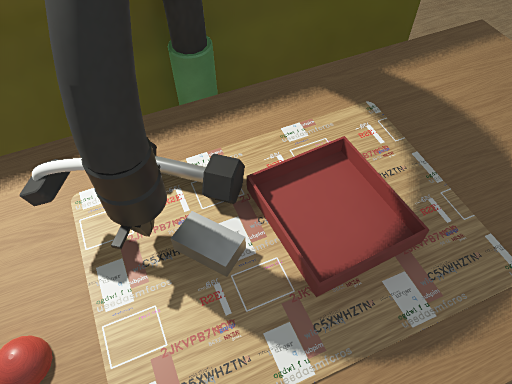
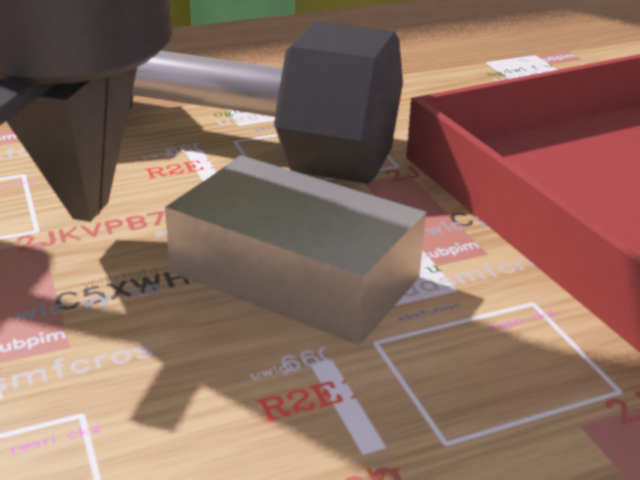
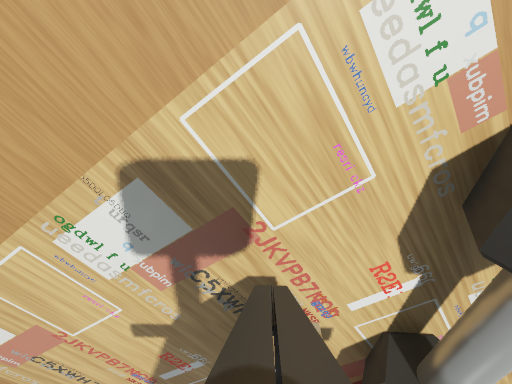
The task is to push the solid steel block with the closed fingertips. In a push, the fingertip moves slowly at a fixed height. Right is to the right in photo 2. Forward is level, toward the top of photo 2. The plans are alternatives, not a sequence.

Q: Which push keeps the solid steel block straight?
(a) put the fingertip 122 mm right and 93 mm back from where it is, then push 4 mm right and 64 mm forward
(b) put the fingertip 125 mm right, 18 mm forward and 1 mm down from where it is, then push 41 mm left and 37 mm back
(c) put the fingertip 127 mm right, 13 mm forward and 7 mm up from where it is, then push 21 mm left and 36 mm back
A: (b)

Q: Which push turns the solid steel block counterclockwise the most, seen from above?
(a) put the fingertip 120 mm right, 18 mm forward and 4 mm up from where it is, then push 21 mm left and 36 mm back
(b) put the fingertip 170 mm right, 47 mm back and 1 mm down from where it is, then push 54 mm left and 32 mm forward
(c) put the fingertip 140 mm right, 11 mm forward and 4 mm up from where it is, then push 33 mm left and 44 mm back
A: (b)

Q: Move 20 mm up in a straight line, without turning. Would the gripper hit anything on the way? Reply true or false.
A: false
